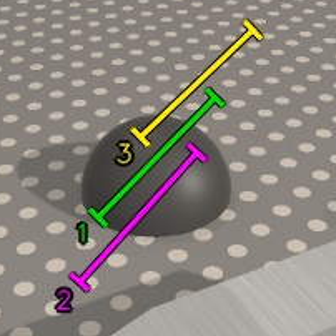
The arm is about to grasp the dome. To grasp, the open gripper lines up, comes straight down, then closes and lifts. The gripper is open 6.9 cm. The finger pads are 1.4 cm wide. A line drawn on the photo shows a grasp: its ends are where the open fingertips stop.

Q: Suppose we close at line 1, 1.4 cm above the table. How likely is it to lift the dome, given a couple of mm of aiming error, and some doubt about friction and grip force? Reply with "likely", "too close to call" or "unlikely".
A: unlikely
